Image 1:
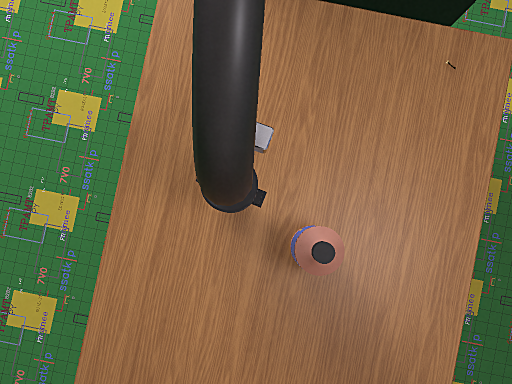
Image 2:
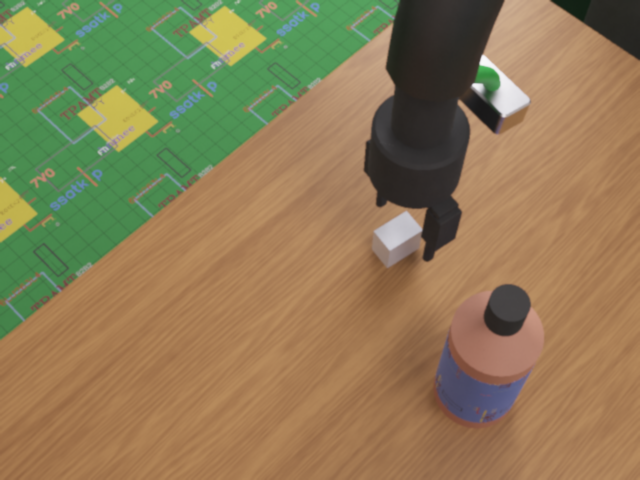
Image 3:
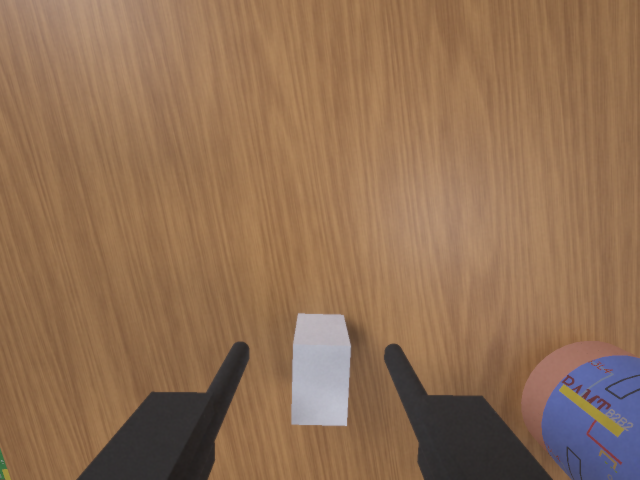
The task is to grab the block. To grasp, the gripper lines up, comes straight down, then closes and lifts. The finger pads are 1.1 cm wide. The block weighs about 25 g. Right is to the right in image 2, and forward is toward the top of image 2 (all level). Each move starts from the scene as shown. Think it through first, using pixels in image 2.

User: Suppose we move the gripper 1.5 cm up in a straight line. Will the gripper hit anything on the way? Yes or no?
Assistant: Path of the gripper's tip: (404, 230) to (405, 221)
Height above the table: 2.2 cm to 3.7 cm
Nothing is in the way.
Answer: No

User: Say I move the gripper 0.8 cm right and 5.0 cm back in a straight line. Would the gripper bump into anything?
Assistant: Path of the gripper's tip: (404, 230) to (416, 281)
Height above the table: 2.2 cm to 2.2 cm
After 2.2 cm, a finger hits the block at (388, 222).
Answer: Yes.

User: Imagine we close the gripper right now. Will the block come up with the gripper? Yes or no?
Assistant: Open fingertips: (383, 206) and (425, 254)
Their height above the table: 2.2 cm
Way in: clear.
The fingers overlap it by 1.1 cm from their tips.
Width at the pads: 2.2 cm
Once gripped, the pads press on it head-on.
Weight: about 25 g
Center of mass: (396, 239), 0.9 cm horizontally from the middle of where it's gripped
The pads can hold that.
Answer: Yes

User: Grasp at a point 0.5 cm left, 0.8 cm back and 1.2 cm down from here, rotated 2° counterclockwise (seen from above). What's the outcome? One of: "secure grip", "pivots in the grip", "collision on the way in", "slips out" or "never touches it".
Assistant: Open fingertips: (376, 222) and (419, 268)
Their height above the table: 1.0 cm
Way in: clear.
The fingers overlap it by 2.3 cm from their tips.
Width at the pads: 2.3 cm
Once gripped, the pads press on it head-on.
Weight: about 25 g
Center of mass: (396, 239), 0.1 cm horizontally from the middle of where it's gripped
The pads can hold that.
Answer: secure grip

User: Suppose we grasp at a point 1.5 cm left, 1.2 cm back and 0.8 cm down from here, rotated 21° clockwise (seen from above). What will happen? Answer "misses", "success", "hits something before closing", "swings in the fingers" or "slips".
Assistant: Open fingertips: (377, 218) and (396, 275)
Their height above the table: 1.4 cm
Way in: clear.
The fingers overlap it by 1.9 cm from their tips.
Width at the pads: 2.5 cm
Once gripped, the pads press on it about 20° from head-on.
Weight: about 25 g
Center of mass: (396, 239), 1.1 cm horizontally from the middle of where it's gripped
The pads can hold that.
Answer: success

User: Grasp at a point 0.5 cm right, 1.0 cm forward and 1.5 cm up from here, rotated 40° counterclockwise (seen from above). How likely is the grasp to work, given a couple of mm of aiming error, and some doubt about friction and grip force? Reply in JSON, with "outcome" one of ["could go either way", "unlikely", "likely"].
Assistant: Open fingertips: (378, 204) and (444, 219)
Their height above the table: 3.7 cm
Way in: clear.
Between the pads: nothing. They close 0.4 cm short of it.
Answer: {"outcome": "unlikely"}

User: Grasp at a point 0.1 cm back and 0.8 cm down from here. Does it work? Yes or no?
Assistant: Open fingertips: (383, 212) and (424, 260)
Their height above the table: 1.4 cm
Way in: clear.
The fingers overlap it by 1.9 cm from their tips.
Width at the pads: 2.2 cm
Once gripped, the pads press on it head-on.
Weight: about 25 g
Center of mass: (396, 239), 0.8 cm horizontally from the middle of where it's gripped
The pads can hold that.
Answer: Yes

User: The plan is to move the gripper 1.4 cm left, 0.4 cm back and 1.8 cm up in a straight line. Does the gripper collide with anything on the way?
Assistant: Path of the gripper's tip: (404, 230) to (390, 223)
Height above the table: 2.2 cm to 4.0 cm
Nothing is in the way.
Answer: No.
